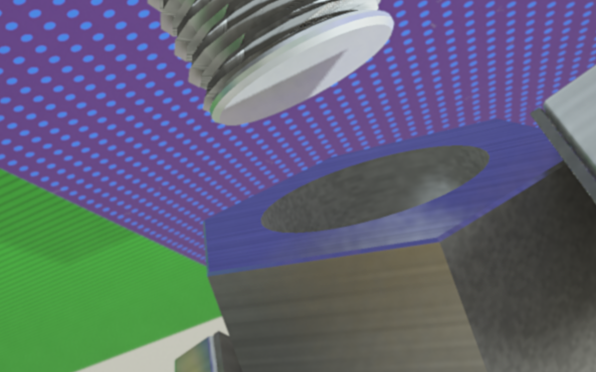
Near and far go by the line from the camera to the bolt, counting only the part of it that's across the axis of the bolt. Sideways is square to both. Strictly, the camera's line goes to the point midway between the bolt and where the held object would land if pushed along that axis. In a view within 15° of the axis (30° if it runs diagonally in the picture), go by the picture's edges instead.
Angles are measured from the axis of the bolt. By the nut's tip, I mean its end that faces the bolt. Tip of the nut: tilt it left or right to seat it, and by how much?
Left by 10°
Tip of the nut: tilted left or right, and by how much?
Right by 10°
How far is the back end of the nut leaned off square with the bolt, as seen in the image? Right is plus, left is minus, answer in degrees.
-10°
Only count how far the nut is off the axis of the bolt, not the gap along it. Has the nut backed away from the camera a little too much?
Yes
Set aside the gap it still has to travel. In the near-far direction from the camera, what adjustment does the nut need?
Move it nearer the camera.
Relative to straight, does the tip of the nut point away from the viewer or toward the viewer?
toward
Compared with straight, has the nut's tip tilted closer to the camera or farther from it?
Closer to the camera.
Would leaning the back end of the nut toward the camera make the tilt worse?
No
